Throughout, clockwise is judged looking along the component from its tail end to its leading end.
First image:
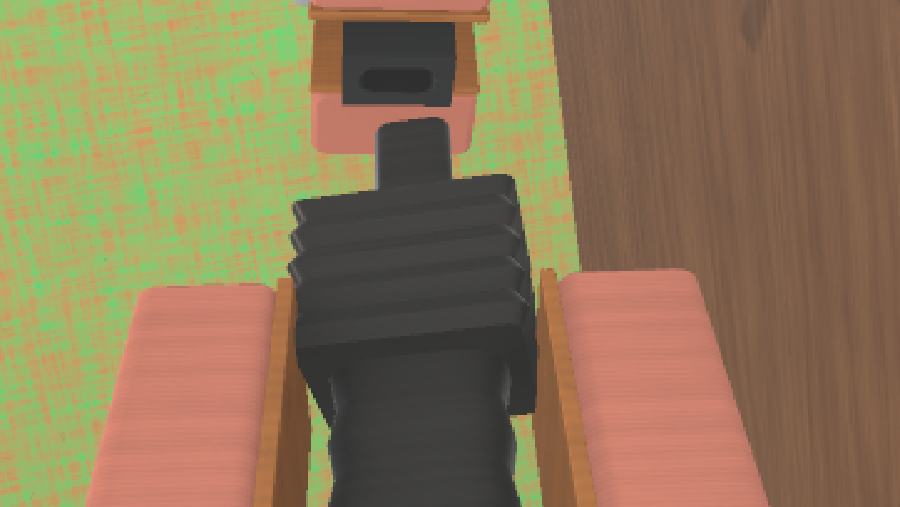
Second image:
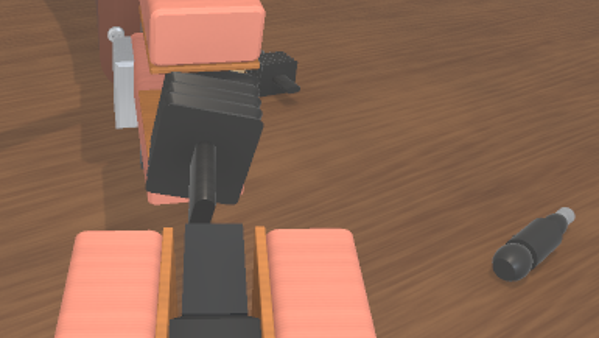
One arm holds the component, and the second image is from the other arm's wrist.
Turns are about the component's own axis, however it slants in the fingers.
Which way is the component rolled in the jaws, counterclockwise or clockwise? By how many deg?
9° counterclockwise
